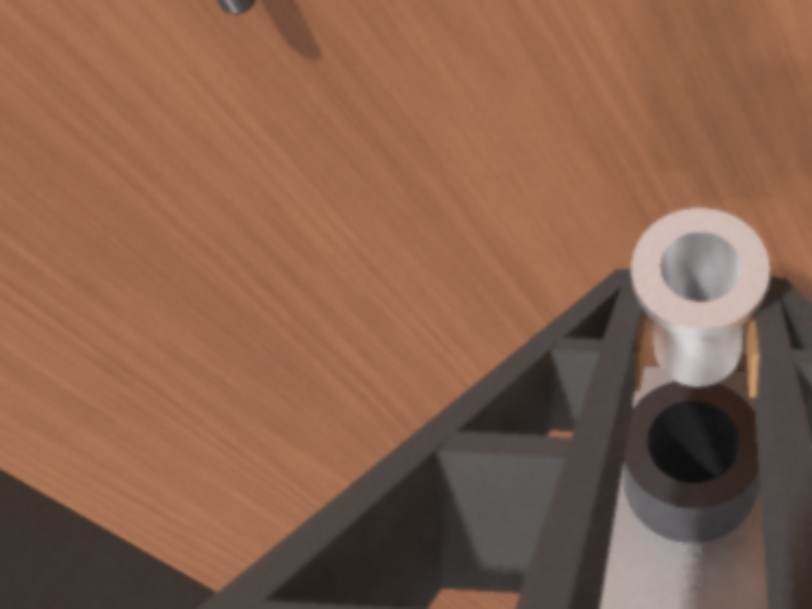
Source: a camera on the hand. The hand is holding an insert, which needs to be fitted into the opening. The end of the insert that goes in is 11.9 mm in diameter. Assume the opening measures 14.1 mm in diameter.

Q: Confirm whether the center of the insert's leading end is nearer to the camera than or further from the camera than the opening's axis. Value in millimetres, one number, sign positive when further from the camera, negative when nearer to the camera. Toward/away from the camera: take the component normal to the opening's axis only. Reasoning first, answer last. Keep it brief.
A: Leading end at (697,344), opening at (693,440)
Gap along the axis ≈ 23.2 mm
Pushed straight in, it lands at (693,433)
Its miss has a component of 7.3 px further from the camera
Scale that way ≈ 5.91 px/mm
Offset = 7.3 / 5.91 = 1.2 mm
So: 1.2
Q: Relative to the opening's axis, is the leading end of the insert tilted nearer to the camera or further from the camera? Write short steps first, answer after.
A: If it were straight, the insert would be seen about 35° from end-on
It's seen about 25° from end-on
Its rear end leans 35 - 25 = 10° nearer to the camera, so its leading end points further from the camera
So: further
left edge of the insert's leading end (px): (654,342)
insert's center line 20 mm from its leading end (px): (700,272)
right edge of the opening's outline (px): (739,442)
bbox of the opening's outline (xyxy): [647, 400, 739, 483]
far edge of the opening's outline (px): (695,400)
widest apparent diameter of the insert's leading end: 88 px
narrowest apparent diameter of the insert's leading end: 80 px
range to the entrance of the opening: 14.8 cm
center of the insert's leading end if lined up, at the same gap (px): (697,352)
